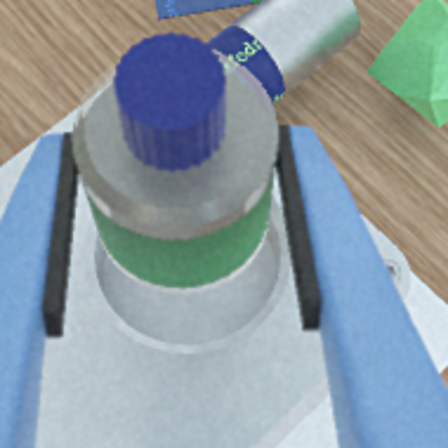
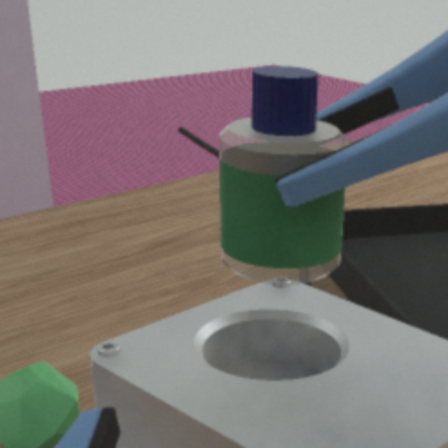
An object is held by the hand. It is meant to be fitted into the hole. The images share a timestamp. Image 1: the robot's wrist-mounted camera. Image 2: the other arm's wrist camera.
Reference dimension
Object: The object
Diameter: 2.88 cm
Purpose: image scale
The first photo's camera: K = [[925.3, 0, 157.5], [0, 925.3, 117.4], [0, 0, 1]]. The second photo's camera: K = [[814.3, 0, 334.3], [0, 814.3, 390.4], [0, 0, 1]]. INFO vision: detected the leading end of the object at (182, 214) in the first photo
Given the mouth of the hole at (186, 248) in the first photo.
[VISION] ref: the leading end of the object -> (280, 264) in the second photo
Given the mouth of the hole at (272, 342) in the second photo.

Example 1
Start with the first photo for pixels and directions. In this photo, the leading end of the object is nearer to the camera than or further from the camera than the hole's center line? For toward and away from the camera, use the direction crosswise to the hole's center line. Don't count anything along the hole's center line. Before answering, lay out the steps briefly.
The first photo: leading end at (182, 214), hole at (186, 248)
The second photo: leading end at (280, 264), hole at (272, 342)
Let g be the gap along the axis, d the offset away from the first photo's camera, and s the offset to the right in the first photo
s ≈ -0.1 mm
In the first photo it looks 5.7 mm out along the axis: 0.35 g + 0.94 d = 5.7
In the second photo it looks 18.8 mm out along the axis: 0.89 g - 0.08 d + 0.45 s = 18.8
Solving: g = 21.0 mm, d = -1.8 mm
Final answer: nearer

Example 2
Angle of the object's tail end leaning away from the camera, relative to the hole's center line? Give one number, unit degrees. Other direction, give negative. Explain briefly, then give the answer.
Leading end at (182, 214)
30 mm back along its center line: (174, 132)
If it were straight, that would be at (174, 132)
The difference has a component of 0.0 px further from the camera
At about 6.32 px/mm, that's 0.0 / 6.32 = 0.0 mm
Its tail end leans asin(0.0 / 30) = 0° that way
Final answer: 0

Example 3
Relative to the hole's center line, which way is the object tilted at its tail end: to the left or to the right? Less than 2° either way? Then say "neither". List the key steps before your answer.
Leading end at (182, 214)
30 mm back along its center line: (174, 132)
If it were straight, that would be at (174, 132)
The difference has a component of 0.3 px to the left
At about 7.15 px/mm, that's 0.3 / 7.15 = 0.0 mm
Its tail end leans asin(0.0 / 30) = 0° that way
Final answer: neither
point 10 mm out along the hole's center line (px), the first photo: (184, 229)
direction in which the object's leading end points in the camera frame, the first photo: [0.06, 0.48, 0.88]
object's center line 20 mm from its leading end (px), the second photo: (282, 183)
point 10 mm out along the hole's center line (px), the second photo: (272, 306)
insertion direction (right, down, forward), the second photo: [-0.05, 0.86, 0.51]
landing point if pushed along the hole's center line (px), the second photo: (279, 341)
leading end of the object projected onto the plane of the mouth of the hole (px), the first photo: (186, 257)
